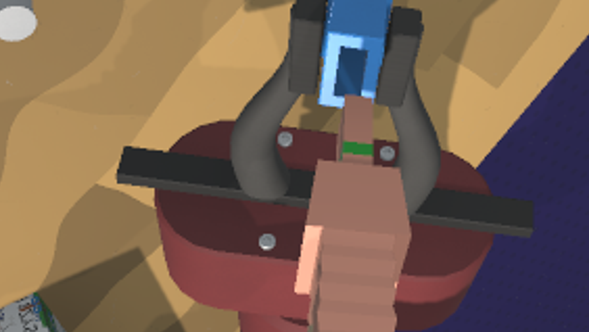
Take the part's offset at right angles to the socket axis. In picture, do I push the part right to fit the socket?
No
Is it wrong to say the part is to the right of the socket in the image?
No
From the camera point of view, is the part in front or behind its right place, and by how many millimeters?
Behind, 4 mm
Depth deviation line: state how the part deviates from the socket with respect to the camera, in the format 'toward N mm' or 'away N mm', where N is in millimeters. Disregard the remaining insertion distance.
away 4 mm
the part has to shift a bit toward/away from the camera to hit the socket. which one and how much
toward, 4 mm
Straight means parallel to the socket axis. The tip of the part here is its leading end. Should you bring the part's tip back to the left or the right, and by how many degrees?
The right, 3.5°
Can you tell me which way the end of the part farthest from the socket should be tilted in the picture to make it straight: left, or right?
Left
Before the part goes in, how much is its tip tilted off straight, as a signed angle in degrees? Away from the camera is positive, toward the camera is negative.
-9.2°
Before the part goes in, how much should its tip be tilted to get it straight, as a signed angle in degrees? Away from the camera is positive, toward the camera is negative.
+9.2°
